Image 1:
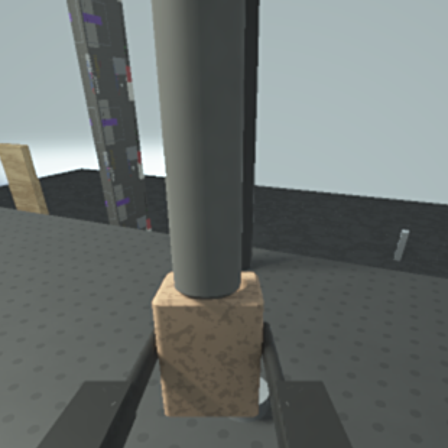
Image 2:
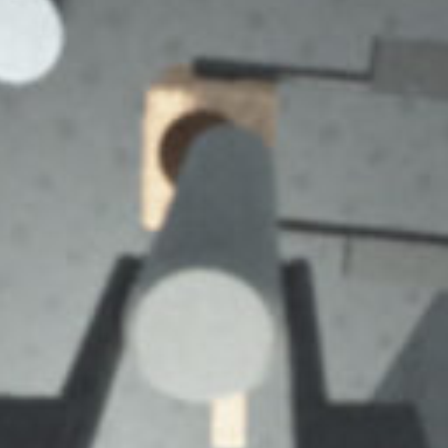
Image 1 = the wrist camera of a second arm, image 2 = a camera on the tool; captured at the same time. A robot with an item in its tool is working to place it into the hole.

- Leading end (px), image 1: [207, 289]
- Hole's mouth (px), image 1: [216, 282]
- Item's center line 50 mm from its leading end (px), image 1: [203, 149]
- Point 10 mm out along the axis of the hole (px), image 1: [215, 259]
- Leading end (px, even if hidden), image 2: [230, 168]
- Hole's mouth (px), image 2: [202, 155]
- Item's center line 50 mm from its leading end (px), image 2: [223, 214]
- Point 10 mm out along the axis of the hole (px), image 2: [199, 163]
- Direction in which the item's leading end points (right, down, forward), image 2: [0.00, -0.40, 0.92]
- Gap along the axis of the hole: 0.0 cm
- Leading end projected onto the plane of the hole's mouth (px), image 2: [230, 168]
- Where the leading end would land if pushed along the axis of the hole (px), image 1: [207, 289]
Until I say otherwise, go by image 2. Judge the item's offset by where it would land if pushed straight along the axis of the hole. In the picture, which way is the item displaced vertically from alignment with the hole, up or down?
Down
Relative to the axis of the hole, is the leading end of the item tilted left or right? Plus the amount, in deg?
0°
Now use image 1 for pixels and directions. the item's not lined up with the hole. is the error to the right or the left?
to the left
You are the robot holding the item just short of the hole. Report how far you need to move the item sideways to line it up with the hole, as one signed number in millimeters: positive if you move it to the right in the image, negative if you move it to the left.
+3 mm
